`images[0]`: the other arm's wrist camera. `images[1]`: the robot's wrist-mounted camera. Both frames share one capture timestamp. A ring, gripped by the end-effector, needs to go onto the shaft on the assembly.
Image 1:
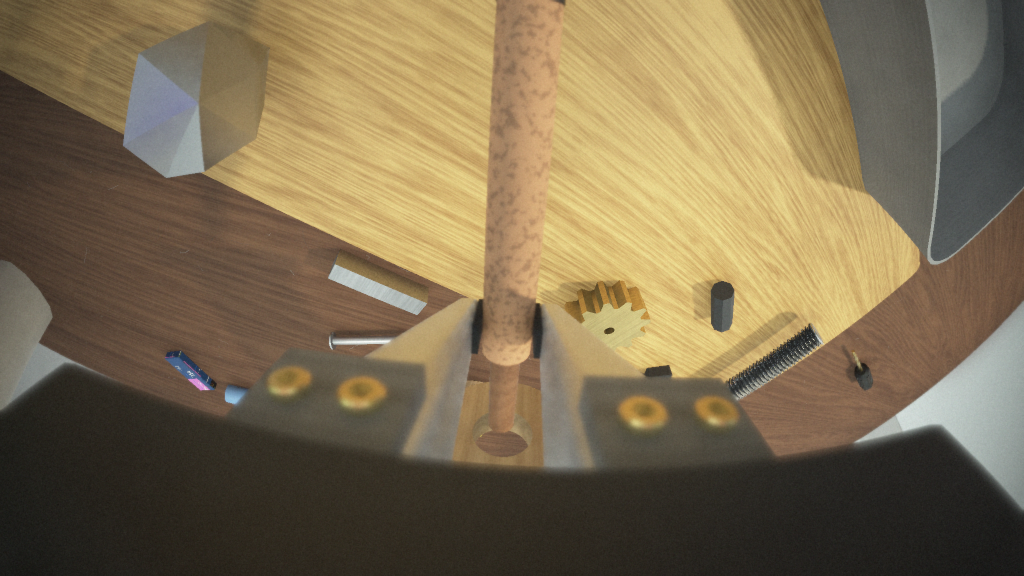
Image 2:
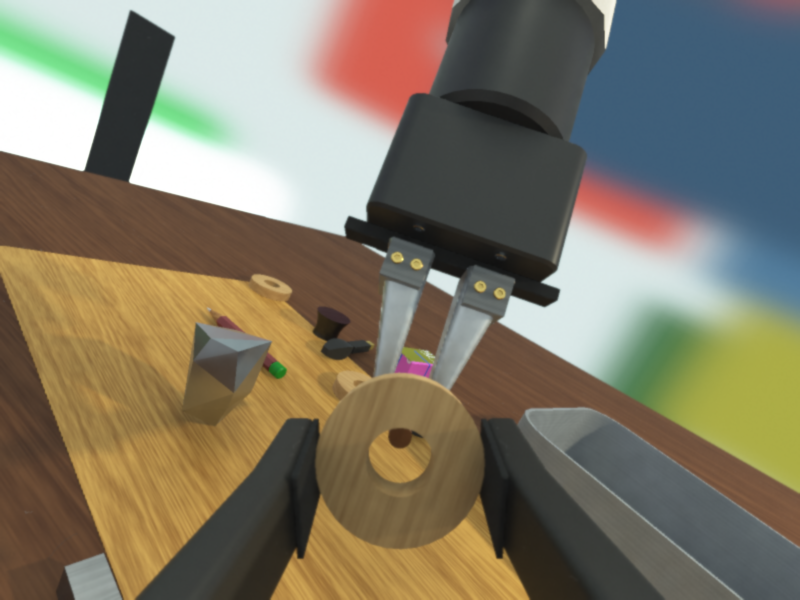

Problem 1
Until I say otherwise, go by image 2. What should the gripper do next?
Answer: It's lined up and straight, so guide it straight on.
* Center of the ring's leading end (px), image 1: (502, 432)
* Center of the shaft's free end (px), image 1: (500, 422)
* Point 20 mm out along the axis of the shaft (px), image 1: (498, 460)
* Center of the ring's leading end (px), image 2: (399, 450)
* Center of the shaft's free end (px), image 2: (400, 436)
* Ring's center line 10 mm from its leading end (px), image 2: (400, 462)
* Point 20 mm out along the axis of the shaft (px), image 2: (400, 457)
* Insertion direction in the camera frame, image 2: [0.00, 0.05, 1.00]
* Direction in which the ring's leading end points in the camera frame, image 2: [0.00, 0.05, 1.00]
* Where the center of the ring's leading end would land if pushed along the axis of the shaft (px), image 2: (399, 443)
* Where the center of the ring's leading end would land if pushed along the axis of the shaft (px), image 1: (503, 417)
